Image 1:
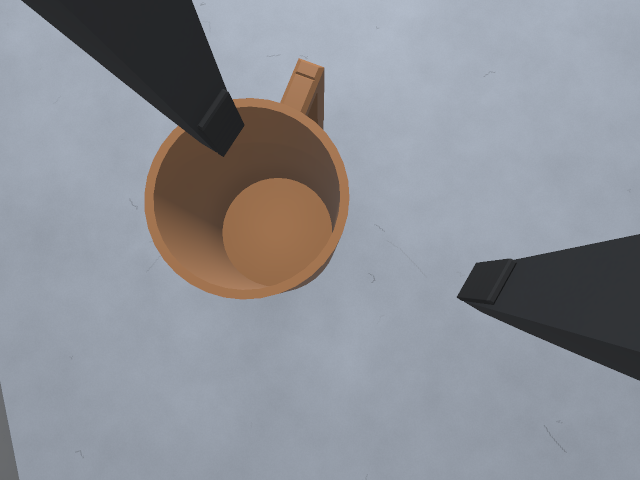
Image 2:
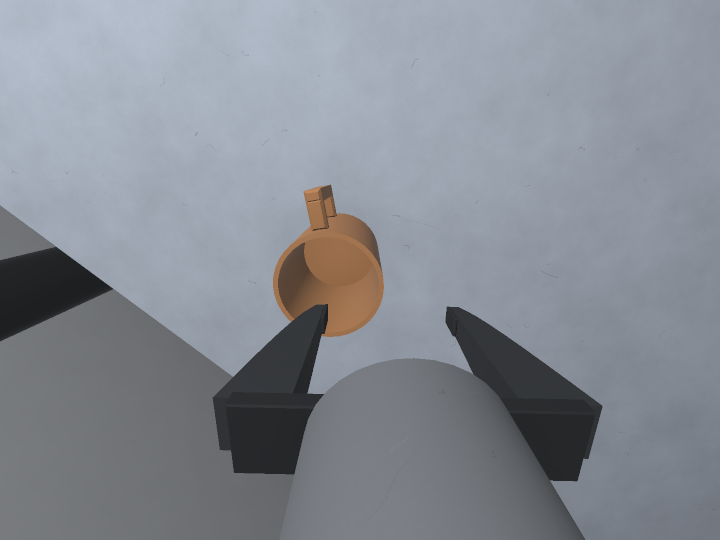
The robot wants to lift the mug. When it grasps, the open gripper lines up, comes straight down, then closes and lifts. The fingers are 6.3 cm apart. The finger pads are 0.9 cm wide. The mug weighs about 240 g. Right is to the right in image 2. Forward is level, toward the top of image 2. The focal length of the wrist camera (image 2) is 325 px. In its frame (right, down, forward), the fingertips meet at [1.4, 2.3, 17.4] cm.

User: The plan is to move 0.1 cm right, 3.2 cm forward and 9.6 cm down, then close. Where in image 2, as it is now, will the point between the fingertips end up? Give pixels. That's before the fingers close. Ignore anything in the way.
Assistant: [381, 224]

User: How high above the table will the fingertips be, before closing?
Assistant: 6.1 cm

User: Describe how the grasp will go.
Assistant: A finger hits the mug on the way in.

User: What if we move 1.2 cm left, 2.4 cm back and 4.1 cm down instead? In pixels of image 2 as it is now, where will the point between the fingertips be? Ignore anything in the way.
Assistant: [364, 320]

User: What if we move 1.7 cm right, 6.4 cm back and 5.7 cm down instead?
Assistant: [402, 359]

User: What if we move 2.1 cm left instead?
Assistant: [347, 312]

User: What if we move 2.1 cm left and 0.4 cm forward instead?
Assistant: [348, 306]

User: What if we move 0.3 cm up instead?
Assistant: [387, 315]

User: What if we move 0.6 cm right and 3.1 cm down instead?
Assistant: [392, 292]

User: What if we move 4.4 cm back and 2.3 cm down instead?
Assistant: [382, 360]

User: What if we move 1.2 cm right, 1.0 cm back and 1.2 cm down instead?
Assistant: [405, 320]
